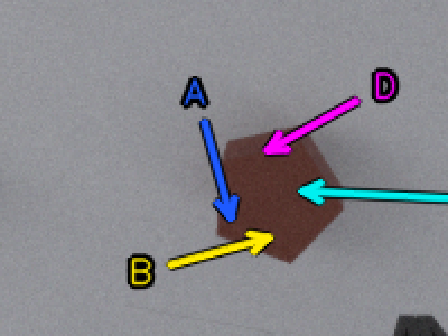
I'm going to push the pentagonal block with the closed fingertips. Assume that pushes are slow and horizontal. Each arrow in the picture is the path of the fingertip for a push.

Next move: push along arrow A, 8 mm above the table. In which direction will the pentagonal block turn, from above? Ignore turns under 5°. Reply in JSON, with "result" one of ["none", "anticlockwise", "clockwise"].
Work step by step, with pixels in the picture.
The push goes from [204, 122] to [230, 217].
In the picture, it goes mostly down.
The center of mass is at [276, 191].
The push's line passes left of the center of mass.
Pushing down, left of the center of mass, turns it counterclockwise.
Answer: {"result": "anticlockwise"}
